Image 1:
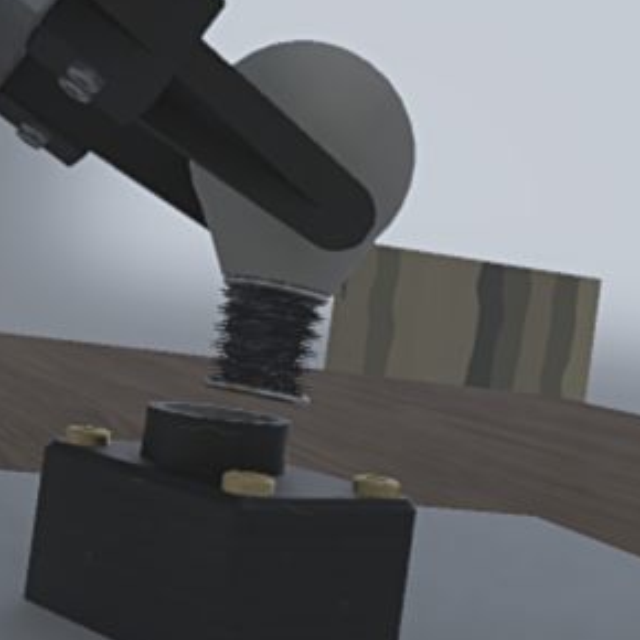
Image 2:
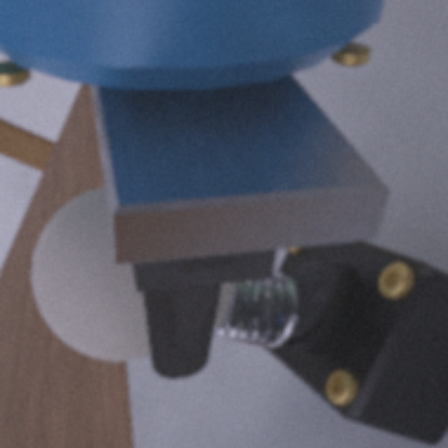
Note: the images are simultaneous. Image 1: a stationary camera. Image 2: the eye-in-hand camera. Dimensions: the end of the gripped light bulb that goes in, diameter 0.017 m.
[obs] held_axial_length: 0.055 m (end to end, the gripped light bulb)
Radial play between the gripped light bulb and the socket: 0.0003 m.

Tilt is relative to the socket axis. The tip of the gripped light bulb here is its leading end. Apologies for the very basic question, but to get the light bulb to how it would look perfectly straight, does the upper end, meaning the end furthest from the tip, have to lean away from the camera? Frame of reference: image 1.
No
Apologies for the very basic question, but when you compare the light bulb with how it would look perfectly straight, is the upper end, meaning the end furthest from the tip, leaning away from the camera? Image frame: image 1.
Yes
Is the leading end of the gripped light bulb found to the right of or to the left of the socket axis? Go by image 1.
right
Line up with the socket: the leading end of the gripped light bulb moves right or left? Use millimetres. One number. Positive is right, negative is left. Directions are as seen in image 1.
-4.9
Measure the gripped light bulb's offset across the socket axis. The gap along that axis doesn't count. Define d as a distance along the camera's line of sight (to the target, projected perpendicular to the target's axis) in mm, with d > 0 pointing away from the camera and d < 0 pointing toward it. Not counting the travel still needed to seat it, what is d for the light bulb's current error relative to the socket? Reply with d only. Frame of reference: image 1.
1.8
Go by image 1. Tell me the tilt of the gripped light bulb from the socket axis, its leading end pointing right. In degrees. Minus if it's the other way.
-3
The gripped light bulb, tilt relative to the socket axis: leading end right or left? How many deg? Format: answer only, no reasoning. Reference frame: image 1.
3° left
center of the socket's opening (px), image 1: (219, 412)
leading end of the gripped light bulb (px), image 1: (254, 396)
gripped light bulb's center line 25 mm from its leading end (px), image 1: (286, 234)
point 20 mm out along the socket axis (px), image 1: (237, 279)
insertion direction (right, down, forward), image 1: [-0.14, 0.99, 0.00]
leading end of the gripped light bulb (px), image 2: (277, 311)
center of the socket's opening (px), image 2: (301, 298)
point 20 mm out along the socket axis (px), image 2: (226, 268)
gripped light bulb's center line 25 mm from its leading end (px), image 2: (178, 287)
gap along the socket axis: 2.9 mm
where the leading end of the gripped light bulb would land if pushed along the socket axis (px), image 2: (288, 315)
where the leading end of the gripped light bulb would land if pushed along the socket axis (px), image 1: (252, 415)
